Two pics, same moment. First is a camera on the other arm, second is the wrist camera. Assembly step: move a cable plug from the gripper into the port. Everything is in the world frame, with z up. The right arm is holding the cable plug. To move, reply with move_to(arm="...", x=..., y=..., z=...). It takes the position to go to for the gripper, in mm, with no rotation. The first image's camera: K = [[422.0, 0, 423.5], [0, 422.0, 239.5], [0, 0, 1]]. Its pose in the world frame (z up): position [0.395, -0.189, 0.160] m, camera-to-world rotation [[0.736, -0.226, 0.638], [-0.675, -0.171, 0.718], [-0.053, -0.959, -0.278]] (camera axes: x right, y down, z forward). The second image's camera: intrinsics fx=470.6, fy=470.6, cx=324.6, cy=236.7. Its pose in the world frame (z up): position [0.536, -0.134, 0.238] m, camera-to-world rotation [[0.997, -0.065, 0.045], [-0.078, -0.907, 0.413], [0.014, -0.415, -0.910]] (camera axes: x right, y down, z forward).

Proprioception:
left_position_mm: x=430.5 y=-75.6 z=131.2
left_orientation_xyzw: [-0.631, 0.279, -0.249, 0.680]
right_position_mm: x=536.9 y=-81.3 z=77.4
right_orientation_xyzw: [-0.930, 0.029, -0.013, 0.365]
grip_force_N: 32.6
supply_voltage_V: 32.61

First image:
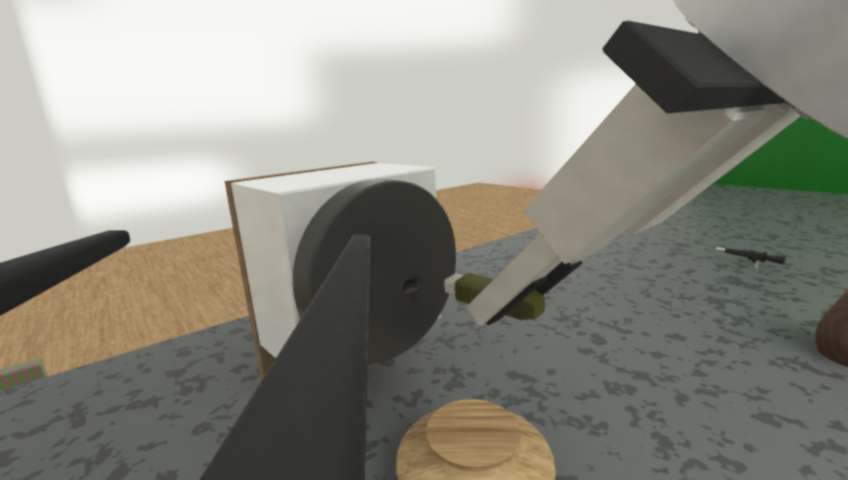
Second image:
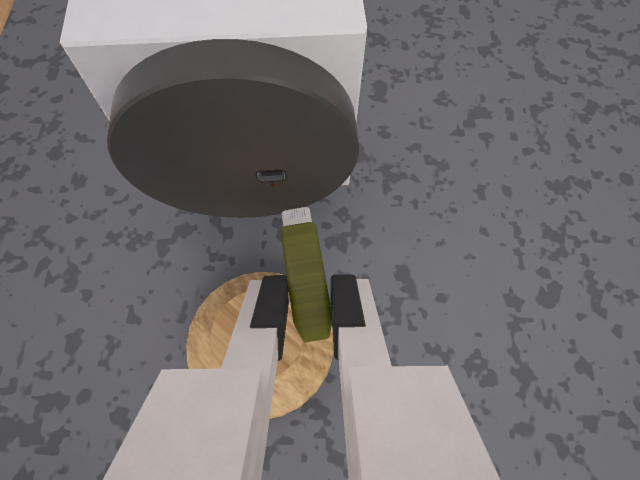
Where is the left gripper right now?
x=430.5 y=-75.6 z=131.2
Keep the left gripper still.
move_to(arm="left", x=430.5, y=-75.6, z=131.2)
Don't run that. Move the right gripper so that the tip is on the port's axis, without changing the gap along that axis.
move_to(arm="right", x=527.8, y=-81.3, z=73.4)
